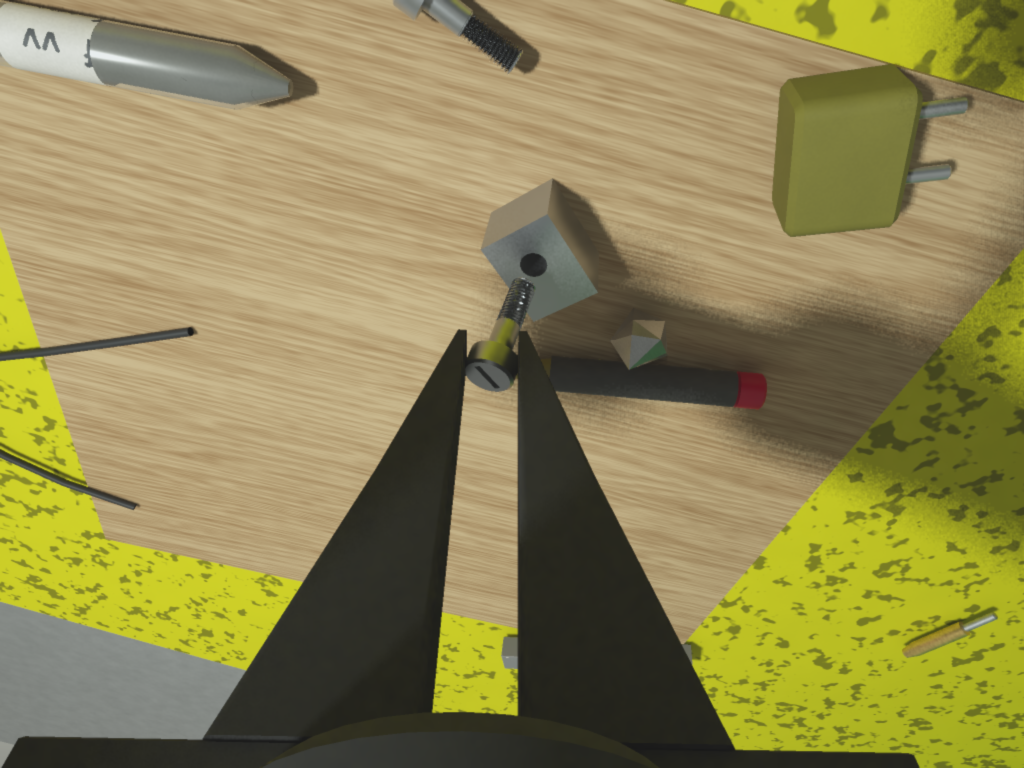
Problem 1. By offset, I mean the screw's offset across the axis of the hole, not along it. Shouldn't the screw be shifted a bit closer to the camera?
Yes
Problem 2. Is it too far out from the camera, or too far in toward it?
Too far out from the camera, 2.3 mm.
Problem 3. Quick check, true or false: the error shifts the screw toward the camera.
False
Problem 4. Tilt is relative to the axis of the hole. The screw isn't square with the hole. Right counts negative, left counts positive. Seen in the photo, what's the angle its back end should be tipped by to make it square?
-9.1°
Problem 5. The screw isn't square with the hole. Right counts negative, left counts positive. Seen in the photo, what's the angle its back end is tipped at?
9.1°
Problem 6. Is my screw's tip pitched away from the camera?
No.
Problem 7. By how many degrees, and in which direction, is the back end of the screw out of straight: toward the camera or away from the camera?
15.1°, away from the camera
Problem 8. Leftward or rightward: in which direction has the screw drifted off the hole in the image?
Leftward
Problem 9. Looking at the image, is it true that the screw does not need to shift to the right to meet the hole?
No
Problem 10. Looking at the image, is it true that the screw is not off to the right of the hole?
Yes
